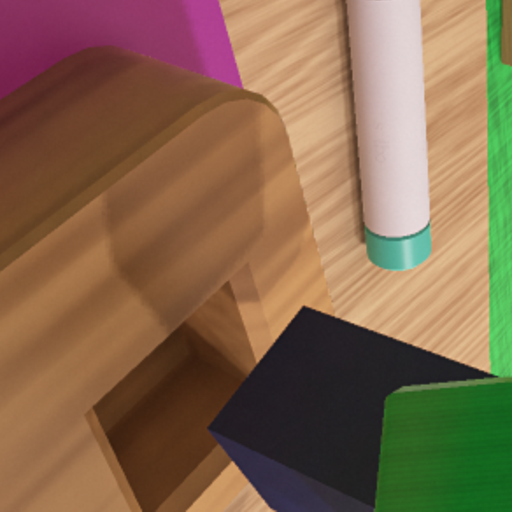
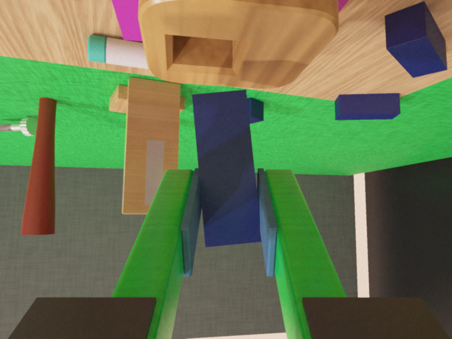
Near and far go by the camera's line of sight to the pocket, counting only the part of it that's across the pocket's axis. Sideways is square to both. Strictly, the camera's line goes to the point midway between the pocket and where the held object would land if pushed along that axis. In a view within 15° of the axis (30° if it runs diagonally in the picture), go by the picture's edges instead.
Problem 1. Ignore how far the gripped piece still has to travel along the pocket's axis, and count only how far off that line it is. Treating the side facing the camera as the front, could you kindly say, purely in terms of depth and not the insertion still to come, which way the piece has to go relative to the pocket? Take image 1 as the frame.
Toward the back
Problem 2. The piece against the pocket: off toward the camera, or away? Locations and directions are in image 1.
toward the camera
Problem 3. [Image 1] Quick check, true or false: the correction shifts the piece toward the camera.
False
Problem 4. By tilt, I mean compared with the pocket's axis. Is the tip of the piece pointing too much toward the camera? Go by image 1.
No
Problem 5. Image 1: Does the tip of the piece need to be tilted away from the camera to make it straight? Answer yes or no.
no
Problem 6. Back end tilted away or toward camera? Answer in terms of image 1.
toward
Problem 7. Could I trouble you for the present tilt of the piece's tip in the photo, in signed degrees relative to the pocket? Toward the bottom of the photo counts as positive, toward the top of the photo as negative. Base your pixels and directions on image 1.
+2°
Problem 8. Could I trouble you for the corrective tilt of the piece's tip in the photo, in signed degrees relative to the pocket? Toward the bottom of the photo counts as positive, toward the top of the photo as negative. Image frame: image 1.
-2°
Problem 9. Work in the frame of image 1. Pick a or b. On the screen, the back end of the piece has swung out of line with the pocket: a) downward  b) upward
b
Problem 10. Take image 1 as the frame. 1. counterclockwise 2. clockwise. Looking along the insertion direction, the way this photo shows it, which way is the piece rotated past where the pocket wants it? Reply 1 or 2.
1
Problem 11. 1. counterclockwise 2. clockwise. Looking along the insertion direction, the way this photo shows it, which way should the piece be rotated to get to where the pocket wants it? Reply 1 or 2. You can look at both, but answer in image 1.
2
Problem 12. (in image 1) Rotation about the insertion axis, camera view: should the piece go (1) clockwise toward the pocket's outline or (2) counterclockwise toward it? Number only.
1
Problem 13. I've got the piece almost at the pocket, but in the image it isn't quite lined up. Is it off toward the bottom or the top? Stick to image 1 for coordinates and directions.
top
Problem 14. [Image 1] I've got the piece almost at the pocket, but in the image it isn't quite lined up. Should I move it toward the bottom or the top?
bottom
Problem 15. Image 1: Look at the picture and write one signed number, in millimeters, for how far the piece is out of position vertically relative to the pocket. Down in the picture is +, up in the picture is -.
-4.1 mm
